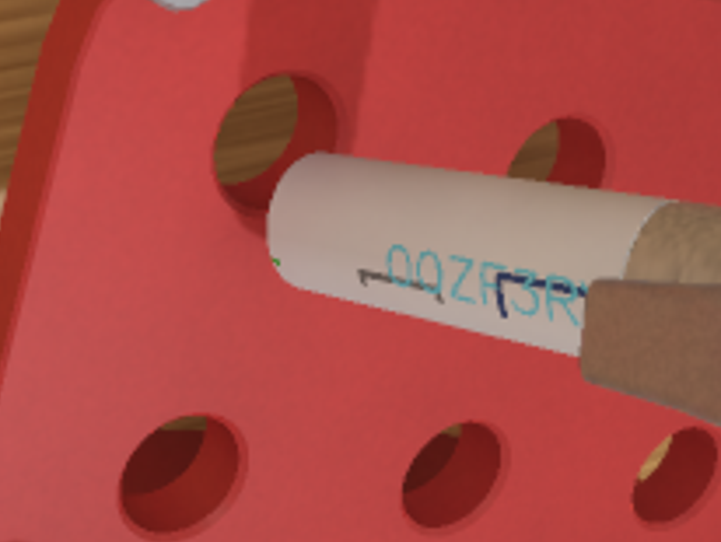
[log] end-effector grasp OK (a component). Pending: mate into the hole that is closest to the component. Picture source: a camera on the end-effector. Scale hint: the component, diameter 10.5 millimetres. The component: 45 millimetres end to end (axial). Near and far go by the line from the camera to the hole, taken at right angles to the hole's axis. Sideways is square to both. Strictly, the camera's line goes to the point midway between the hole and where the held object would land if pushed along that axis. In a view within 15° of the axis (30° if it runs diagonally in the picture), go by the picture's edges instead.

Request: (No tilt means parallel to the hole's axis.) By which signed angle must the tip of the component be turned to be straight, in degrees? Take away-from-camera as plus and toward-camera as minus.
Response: +6°
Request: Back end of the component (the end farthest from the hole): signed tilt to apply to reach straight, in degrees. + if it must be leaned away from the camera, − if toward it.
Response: -6°
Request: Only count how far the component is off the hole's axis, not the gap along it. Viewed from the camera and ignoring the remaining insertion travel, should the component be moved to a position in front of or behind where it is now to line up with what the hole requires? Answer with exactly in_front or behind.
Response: in_front
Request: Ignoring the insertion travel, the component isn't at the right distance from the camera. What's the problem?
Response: It's too far from the camera.
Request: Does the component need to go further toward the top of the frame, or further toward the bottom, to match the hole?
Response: Further toward the top
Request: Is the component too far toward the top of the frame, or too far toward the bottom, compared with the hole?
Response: Too far toward the bottom
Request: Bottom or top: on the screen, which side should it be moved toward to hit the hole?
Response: top
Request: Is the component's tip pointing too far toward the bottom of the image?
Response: Yes
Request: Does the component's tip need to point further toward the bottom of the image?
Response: No
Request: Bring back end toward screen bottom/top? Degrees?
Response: Toward screen bottom, 18°
